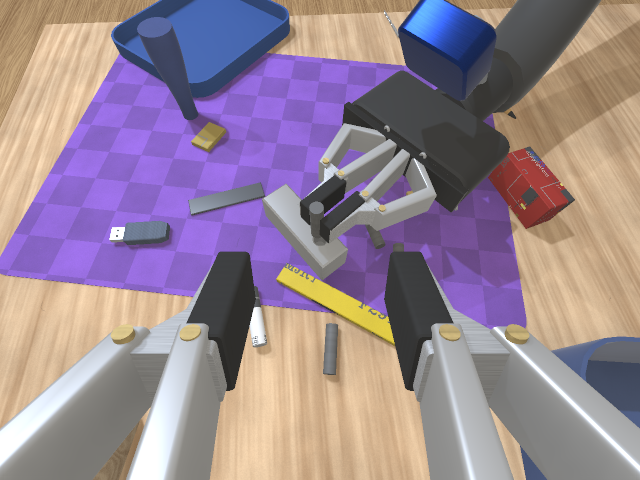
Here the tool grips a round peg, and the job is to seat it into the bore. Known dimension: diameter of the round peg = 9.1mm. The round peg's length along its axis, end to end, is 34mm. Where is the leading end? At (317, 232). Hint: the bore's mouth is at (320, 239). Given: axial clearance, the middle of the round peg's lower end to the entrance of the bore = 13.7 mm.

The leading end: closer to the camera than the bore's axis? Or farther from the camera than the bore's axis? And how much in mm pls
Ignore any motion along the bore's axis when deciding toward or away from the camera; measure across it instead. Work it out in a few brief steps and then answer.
Leading end at (317, 232), bore at (320, 239)
Gap along the axis ≈ 13.7 mm
Pushed straight in, it lands at (317, 241)
Its miss has a component of 2.1 px closer to the camera
Scale that way ≈ 1.19 px/mm
Offset = 2.1 / 1.19 = 1.8 mm
Answer: 1.8 mm closer
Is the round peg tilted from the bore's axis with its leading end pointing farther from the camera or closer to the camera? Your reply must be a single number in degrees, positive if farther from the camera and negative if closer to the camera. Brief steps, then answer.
If it were straight, the round peg would be seen about 28° from end-on
It's seen about 27° from end-on
Its top leans 28 - 27 = 1° closer to the camera, so its leading end points farther from the camera
Answer: +1
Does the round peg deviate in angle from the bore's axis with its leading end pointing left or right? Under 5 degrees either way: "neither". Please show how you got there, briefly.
Leading end at (317, 232)
30 mm back along its center line: (316, 211)
If it were straight, that would be at (318, 210)
The difference has a component of 1.4 px left
At about 1.57 px/mm, that's 1.4 / 1.57 = 0.9 mm
Its top leans asin(0.9 / 30) = 2° that way, so its leading end points right
Answer: neither
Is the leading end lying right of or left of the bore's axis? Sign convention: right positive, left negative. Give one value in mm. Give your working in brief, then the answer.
Leading end at (317, 232), bore at (320, 239)
Gap along the axis ≈ 13.7 mm
Pushed straight in, it lands at (317, 241)
Its miss has a component of 3.0 px left
Scale that way ≈ 1.33 px/mm
Offset = 3.0 / 1.33 = 2.3 mm
Answer: -2.3
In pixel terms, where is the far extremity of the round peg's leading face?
(317, 227)
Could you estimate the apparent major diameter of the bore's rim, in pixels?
13
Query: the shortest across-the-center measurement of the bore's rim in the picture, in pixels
11
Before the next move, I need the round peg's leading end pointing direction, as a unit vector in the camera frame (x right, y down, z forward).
[0.01, 0.43, 0.90]
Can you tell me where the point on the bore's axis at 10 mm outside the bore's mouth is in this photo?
(320, 233)
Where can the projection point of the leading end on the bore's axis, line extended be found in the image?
(320, 230)
